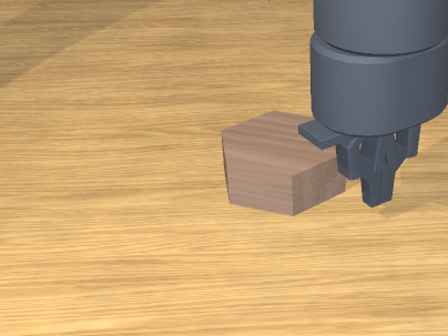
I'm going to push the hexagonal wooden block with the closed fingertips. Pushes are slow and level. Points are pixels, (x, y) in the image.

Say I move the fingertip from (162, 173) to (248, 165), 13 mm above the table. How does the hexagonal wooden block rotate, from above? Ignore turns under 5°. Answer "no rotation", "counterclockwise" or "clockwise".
no rotation
